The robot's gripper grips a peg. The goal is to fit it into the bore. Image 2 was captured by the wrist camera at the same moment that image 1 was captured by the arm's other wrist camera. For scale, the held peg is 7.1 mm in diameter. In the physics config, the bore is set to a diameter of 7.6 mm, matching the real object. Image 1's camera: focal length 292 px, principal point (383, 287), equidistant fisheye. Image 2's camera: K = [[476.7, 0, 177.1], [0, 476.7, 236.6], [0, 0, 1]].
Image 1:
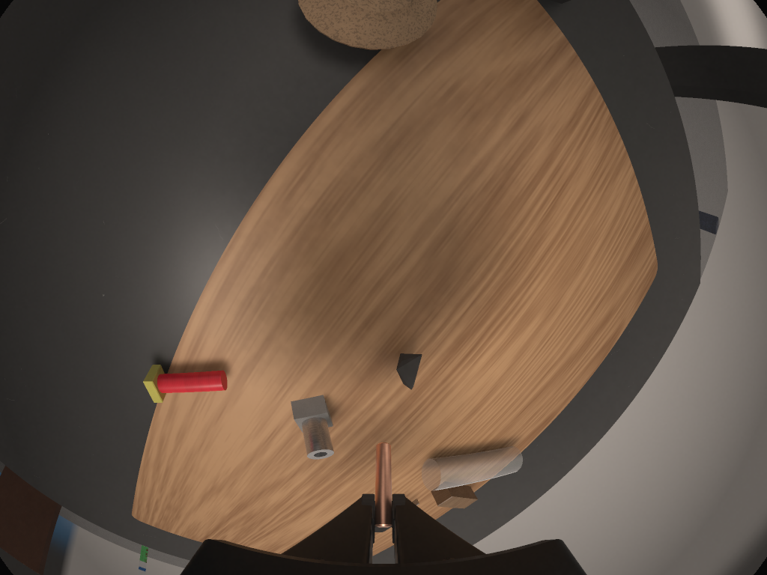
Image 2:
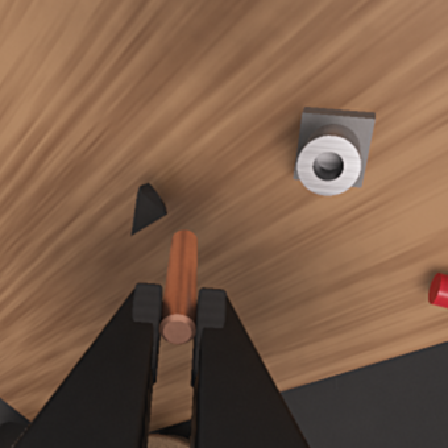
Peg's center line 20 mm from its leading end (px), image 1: (383, 483)
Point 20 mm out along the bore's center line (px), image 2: (322, 187)
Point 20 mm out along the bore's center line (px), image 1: (328, 487)
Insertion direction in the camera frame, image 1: [-0.29, -0.60, 0.74]
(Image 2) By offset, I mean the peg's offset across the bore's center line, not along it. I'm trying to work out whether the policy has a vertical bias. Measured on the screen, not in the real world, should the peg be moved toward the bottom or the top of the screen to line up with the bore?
Top
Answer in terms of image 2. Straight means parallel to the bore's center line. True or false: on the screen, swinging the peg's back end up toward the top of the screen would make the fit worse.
False
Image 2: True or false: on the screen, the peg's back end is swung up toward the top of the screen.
False
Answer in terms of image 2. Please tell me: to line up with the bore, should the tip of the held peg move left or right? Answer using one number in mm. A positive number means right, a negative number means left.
+34
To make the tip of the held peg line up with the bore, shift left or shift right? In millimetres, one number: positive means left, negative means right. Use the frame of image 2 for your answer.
-34
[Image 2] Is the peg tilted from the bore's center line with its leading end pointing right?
No
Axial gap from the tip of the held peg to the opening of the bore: 11 mm
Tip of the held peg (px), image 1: (383, 444)
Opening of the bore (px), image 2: (328, 166)
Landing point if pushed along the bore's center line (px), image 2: (196, 227)
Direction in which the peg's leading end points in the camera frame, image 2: [0.05, -0.43, 0.90]
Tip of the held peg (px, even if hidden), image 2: (184, 240)
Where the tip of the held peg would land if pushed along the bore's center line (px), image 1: (377, 425)
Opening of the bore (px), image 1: (320, 454)
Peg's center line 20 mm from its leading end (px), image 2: (181, 278)
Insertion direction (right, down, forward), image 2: [0.33, -0.35, 0.87]
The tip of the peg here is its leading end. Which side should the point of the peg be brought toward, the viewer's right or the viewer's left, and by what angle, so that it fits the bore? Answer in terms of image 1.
The viewer's left, 16.9°
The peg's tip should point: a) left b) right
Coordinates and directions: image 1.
a
